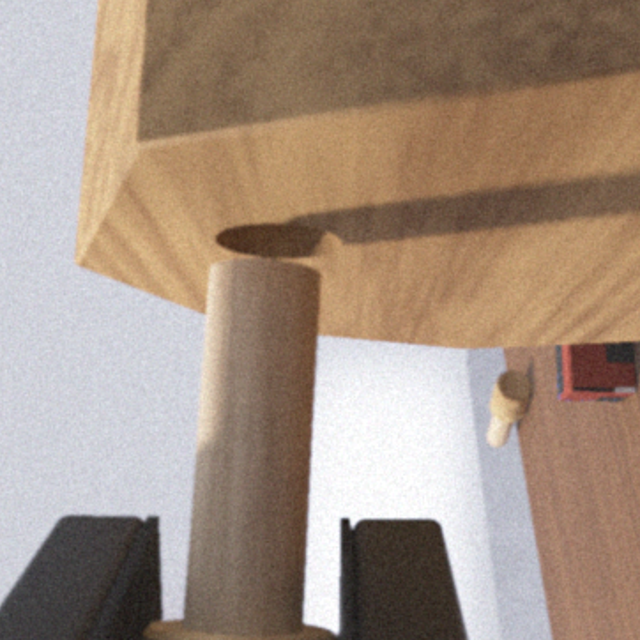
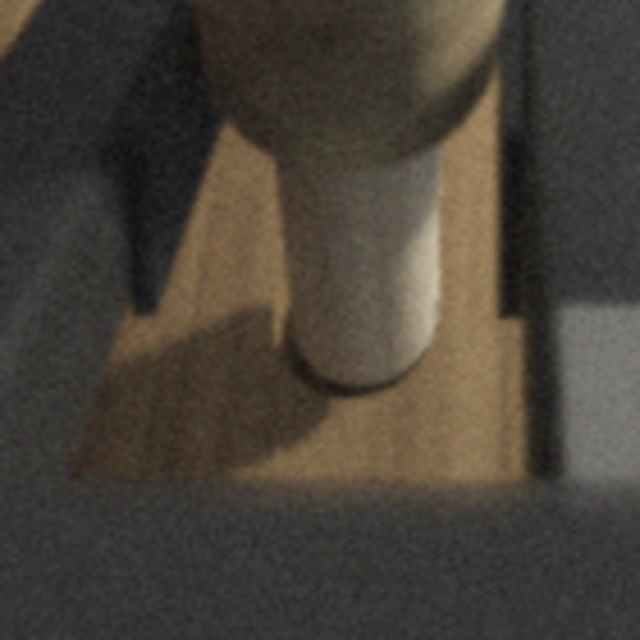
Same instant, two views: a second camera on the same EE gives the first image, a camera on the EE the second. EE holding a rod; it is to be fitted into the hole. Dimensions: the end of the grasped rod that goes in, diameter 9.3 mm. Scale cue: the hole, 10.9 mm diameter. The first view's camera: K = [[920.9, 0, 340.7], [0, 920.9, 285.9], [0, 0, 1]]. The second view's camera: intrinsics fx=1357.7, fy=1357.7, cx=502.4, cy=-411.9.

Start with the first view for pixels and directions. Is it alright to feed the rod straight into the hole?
No. Move the rod 0.9 mm right and 1.2 mm farther from the camera. Then guide it straight in.
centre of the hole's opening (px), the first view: (278, 242)
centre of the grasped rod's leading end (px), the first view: (266, 273)
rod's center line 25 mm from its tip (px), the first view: (246, 584)
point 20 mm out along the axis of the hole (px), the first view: (269, 479)
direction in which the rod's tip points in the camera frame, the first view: [0.04, -0.97, 0.24]
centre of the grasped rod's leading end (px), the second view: (364, 307)
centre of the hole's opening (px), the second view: (356, 310)
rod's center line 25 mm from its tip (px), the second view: (354, 78)
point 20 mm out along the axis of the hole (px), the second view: (339, 140)
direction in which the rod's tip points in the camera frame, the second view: [-0.04, 0.80, 0.60]
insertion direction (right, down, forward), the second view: [-0.02, 0.80, 0.59]
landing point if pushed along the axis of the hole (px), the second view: (366, 330)
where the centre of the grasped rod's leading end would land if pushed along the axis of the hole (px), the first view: (267, 237)
